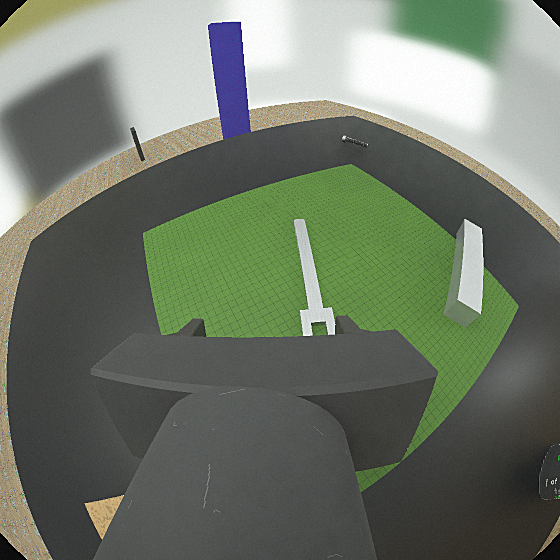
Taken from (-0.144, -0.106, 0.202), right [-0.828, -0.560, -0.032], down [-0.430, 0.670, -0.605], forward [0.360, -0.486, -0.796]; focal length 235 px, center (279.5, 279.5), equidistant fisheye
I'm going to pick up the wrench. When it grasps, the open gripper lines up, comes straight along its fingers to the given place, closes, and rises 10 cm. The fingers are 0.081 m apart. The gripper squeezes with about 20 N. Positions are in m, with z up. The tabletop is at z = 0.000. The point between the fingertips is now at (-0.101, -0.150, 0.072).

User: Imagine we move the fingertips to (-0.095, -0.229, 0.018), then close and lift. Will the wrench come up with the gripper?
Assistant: No.
